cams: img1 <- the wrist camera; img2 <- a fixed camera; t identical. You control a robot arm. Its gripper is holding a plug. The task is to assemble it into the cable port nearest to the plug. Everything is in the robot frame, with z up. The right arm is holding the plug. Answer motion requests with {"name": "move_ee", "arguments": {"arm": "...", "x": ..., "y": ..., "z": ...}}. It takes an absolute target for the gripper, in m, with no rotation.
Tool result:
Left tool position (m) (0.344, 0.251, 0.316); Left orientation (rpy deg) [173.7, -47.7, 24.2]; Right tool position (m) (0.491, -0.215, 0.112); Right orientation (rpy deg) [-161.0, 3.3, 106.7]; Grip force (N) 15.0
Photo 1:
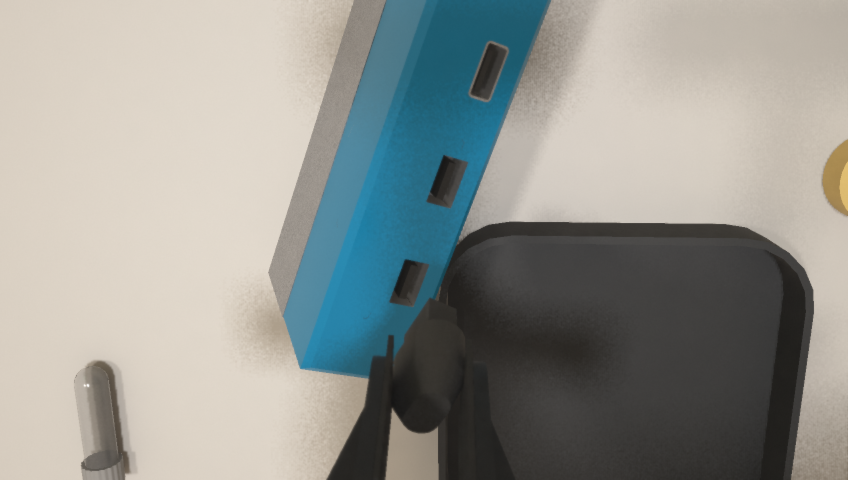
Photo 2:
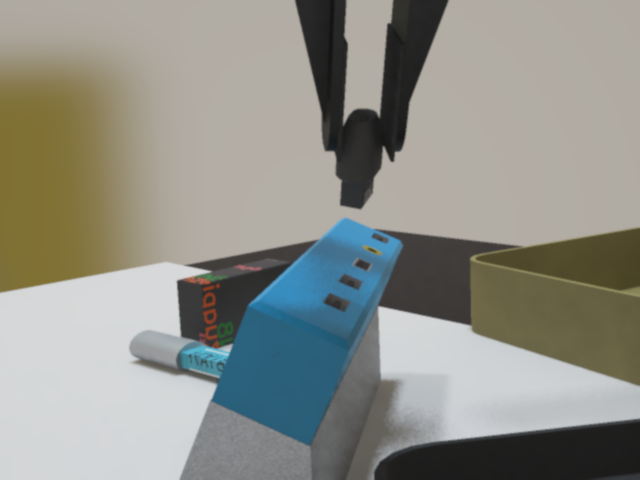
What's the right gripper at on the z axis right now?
0.112
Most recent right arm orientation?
[-161.0, 3.3, 106.7]
